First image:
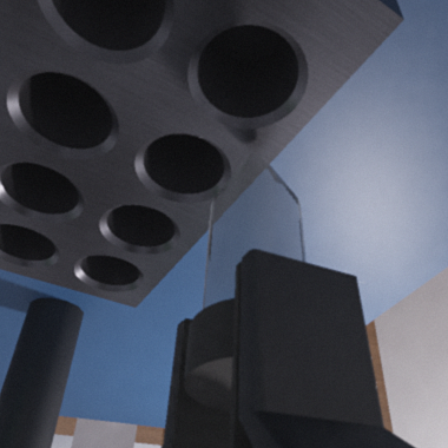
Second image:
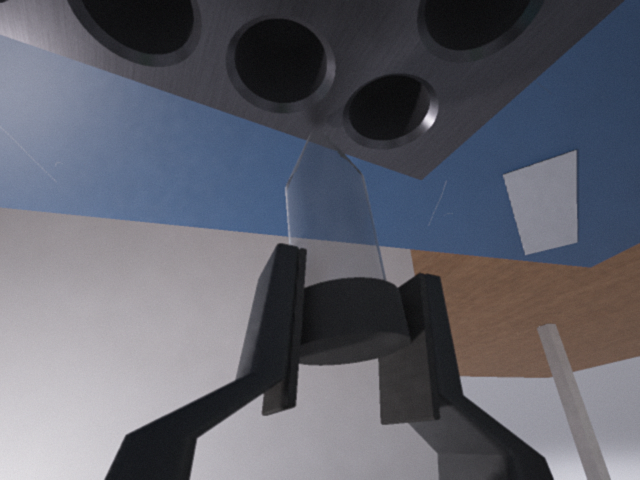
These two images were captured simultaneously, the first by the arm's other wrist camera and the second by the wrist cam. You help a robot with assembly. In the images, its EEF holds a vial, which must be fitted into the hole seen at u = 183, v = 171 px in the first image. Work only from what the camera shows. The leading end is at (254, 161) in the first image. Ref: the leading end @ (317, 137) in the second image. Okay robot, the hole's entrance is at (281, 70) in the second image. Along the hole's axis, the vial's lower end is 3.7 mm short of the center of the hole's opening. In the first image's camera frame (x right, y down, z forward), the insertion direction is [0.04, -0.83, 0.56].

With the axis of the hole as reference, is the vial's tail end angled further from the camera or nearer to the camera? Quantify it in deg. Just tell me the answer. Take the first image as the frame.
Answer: Nearer, 5°

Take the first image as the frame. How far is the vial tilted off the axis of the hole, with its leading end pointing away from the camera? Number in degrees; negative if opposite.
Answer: 5

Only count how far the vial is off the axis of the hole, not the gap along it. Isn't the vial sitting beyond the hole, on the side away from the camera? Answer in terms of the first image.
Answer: No

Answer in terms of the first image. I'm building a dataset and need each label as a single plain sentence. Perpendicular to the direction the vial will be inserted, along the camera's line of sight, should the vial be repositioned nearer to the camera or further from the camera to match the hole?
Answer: It should be repositioned further from the camera.
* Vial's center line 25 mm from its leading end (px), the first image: (255, 230)
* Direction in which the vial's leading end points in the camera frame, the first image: [0.04, -0.78, 0.62]
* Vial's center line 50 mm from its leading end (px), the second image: (340, 294)
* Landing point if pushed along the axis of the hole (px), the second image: (317, 128)
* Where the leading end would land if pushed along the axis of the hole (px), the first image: (254, 152)

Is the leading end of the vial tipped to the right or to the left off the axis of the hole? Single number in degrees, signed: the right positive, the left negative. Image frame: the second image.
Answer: -5

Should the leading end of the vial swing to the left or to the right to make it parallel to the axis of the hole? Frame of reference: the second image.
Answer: Right

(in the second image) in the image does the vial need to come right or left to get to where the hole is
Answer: left

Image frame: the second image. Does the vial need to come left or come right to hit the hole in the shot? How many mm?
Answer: Left, 10.0 mm
